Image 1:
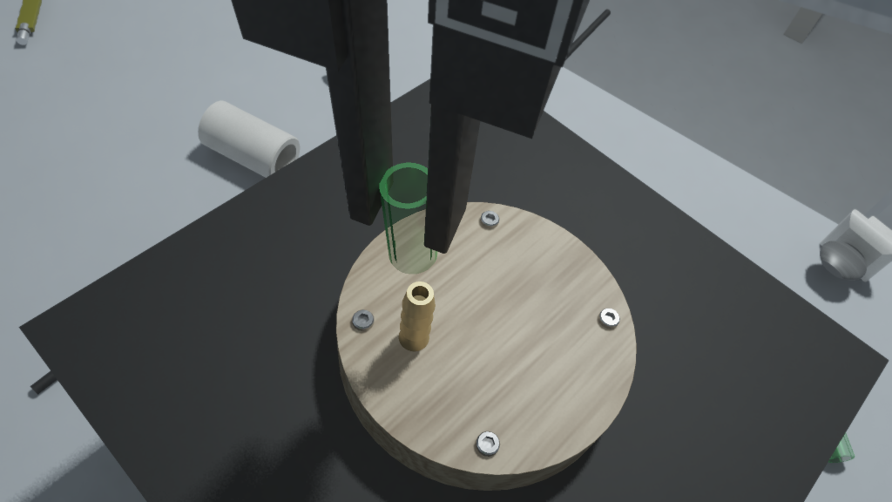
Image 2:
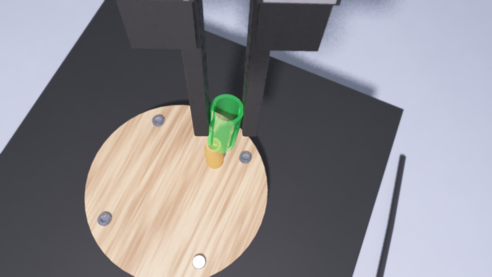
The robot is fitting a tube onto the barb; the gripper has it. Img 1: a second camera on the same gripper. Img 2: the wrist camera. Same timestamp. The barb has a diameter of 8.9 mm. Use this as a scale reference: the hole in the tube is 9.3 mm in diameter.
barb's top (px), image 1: [420, 293]
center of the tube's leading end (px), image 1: [413, 253]
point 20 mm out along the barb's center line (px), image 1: [426, 249]
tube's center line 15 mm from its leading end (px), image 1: [410, 218]
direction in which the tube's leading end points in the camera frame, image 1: [0.00, 0.53, 0.85]
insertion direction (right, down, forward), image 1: [-0.10, 0.56, 0.82]
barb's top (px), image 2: [213, 144]
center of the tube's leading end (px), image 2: [221, 140]
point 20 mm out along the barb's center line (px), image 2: [212, 129]
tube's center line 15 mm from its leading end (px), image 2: [224, 124]
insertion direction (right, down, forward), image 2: [-0.05, 0.32, 0.95]
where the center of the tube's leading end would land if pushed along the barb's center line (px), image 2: [221, 149]
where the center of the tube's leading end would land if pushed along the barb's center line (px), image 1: [410, 281]
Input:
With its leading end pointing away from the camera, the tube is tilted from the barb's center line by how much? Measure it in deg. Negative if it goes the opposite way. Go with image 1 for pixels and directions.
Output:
3
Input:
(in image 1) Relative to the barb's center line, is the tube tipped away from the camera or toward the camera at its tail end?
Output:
toward
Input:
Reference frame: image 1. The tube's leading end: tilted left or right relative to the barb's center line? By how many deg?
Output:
right, 5°
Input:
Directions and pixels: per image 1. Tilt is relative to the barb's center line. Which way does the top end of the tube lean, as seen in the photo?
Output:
Left
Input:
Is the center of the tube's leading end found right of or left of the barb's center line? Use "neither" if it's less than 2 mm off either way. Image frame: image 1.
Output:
left
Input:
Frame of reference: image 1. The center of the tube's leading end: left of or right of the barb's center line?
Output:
left
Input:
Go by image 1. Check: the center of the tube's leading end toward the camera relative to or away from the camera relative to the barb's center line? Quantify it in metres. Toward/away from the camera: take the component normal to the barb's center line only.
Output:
away, 0.0032 m
